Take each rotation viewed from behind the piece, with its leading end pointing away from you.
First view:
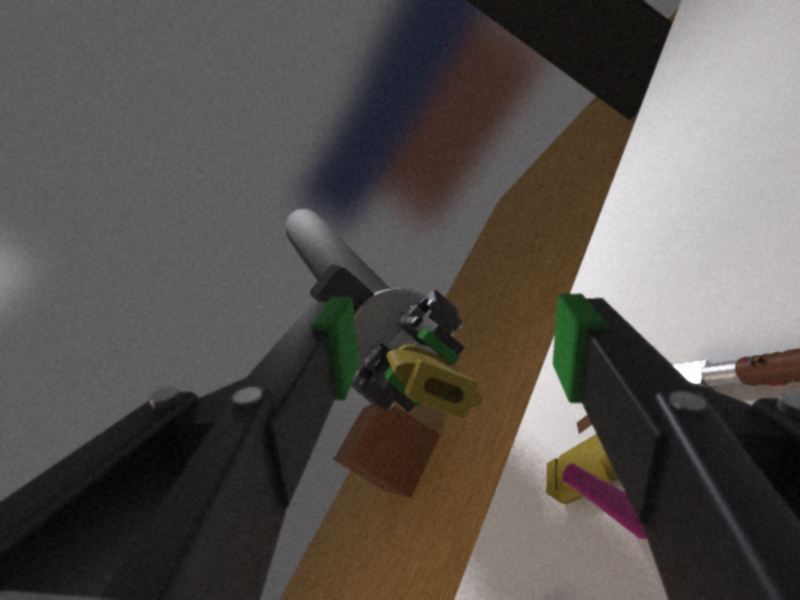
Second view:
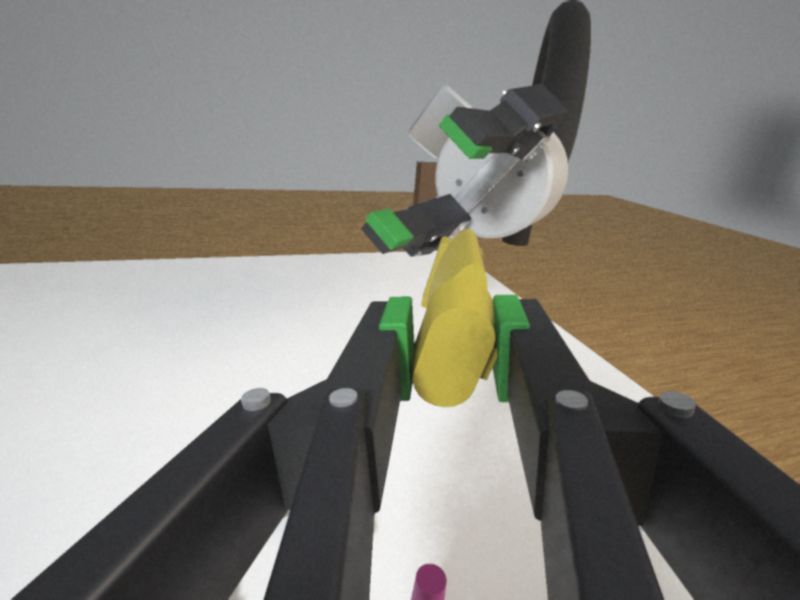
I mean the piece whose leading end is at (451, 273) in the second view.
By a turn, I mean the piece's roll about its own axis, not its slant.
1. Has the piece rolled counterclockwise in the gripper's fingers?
no
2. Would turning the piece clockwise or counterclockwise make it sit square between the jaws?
counterclockwise
